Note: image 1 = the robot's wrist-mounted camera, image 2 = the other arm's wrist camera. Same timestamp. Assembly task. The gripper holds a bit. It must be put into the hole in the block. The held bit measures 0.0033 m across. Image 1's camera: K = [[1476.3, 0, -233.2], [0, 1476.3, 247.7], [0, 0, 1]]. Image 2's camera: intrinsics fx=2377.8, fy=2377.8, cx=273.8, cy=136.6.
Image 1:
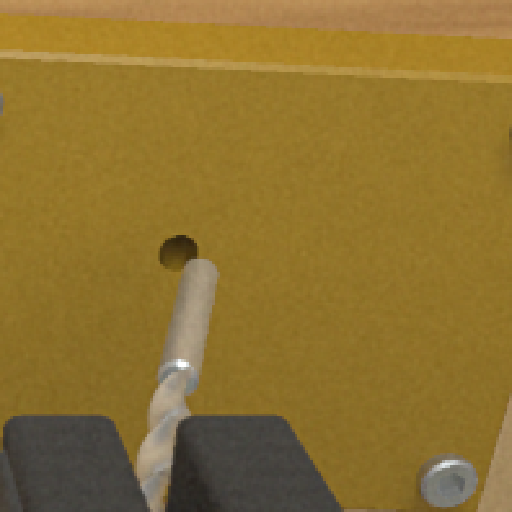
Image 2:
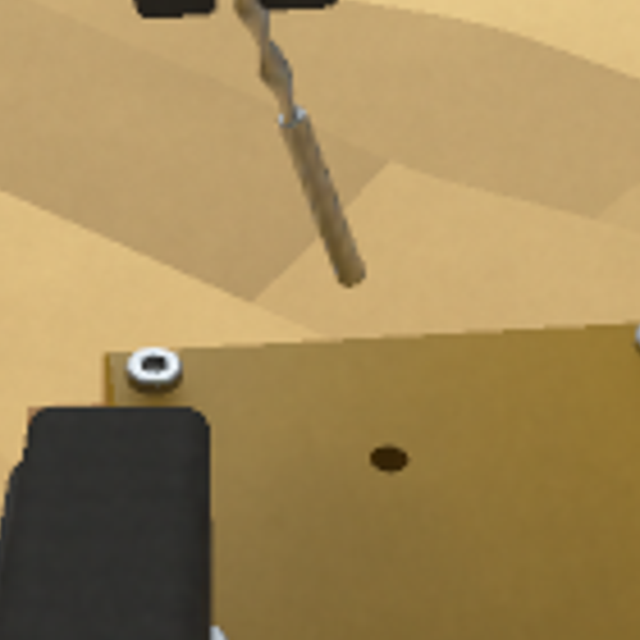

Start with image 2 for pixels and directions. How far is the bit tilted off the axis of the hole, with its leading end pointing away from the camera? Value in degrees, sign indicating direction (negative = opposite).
4
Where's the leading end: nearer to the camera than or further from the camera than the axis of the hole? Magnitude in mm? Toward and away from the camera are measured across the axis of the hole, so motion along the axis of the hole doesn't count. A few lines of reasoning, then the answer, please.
Image 2: leading end at [352, 278], hole at [389, 459]
Image 1: leading end at [200, 272], hole at [178, 253]
Let g be the gap along the axis, d the offset away from image 2's camera, and s the offset to the right in image 2
s ≈ -5.7 mm
In image 2 it looks 18.9 mm out along the axis: 0.74 g + 0.67 d + 0.01 s = 18.9
In image 1 it looks 2.6 mm out along the axis: 0.48 g - 0.56 d + 0.68 s = 2.6
Solving: g = 20.3 mm, d = 5.9 mm
Answer: 5.9 mm further
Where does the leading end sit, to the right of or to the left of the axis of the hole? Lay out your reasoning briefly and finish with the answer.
Leading end at [352, 278], hole at [389, 459]
Gap along the axis ≈ 20.4 mm
Pushed straight in, it lands at [341, 420]
Its miss has a component of 50.9 px to the left
Scale that way ≈ 8.9 px/mm
Offset = 50.9 / 8.9 = 5.7 mm
Answer: Left
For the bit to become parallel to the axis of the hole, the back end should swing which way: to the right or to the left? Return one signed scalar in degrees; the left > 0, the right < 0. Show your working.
Leading end at [352, 278]
30 mm back along its center line: [271, 63]
If it were straight, that would be at [370, 45]
The difference has a component of 97.2 px to the left
At about 9.86 px/mm, that's 97.2 / 9.86 = 9.9 mm
Its back end leans asin(9.9 / 30) = 19° that way, so its leading end points to the right
Answer: -19
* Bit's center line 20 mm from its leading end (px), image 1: [180, 363]
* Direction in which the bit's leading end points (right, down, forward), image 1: [0.34, -0.36, 0.87]
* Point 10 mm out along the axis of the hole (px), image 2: [395, 390]
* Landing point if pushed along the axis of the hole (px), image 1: [149, 193]
